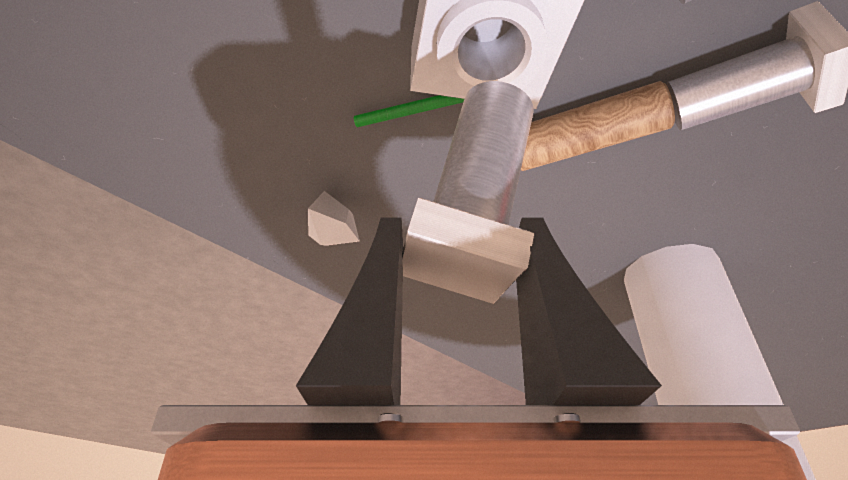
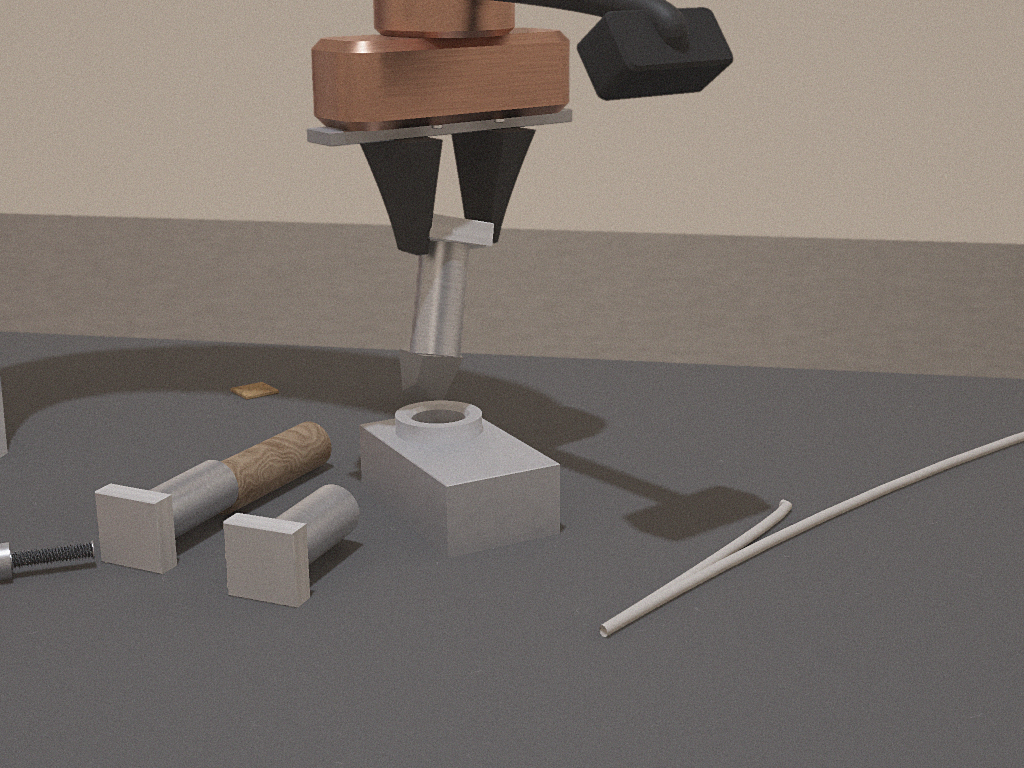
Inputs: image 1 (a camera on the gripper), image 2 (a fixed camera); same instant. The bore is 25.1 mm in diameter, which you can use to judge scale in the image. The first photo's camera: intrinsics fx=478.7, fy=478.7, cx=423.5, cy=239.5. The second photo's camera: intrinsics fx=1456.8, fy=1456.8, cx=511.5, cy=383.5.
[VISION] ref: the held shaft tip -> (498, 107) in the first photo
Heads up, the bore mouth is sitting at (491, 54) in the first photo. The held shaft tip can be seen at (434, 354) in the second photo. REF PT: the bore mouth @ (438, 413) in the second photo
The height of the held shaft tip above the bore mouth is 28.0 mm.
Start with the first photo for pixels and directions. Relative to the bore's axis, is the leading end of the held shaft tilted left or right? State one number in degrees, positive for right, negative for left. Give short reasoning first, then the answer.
Leading end at (498, 107)
50 mm back along its center line: (464, 235)
If it were straight, that would be at (514, 223)
The difference has a component of 52.2 px left
At about 3.53 px/mm, that's 52.2 / 3.53 = 14.8 mm
Its rear end leans asin(14.8 / 50) = 17° that way, so its leading end points right
Answer: 17
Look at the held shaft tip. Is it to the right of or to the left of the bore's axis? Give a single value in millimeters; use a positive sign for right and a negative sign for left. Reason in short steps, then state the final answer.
Leading end at (498, 107), bore at (491, 54)
Gap along the axis ≈ 28.0 mm
Pushed straight in, it lands at (491, 59)
Its miss has a component of 1.0 px left
Scale that way ≈ 2.75 px/mm
Offset = 1.0 / 2.75 = 0.4 mm
Answer: -0.4
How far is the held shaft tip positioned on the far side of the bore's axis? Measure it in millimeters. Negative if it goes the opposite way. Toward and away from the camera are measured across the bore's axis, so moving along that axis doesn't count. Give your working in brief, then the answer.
The first photo: leading end at (498, 107), bore at (491, 54)
The second photo: leading end at (434, 354), bore at (438, 413)
Let g be the gap along the axis, d the offset away from the first photo's camera, and s the offset to the right in the first photo
s ≈ -0.4 mm
In the first photo it looks 16.9 mm out along the axis: 0.55 g + 0.84 d = 16.9
In the second photo it looks 27.0 mm out along the axis: 0.95 g + 0.2 d - 0.23 s = 27.0
Solving: g = 27.9 mm, d = 1.8 mm
Answer: 1.8
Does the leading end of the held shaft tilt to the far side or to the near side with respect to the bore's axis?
Near side
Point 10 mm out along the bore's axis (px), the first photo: (494, 71)
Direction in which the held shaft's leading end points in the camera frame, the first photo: [0.26, -0.87, 0.42]
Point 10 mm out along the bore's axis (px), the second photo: (438, 393)
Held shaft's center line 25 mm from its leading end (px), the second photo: (439, 300)
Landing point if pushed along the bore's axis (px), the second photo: (436, 412)
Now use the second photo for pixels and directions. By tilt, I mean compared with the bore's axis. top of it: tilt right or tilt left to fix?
left
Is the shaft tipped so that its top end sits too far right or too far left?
right
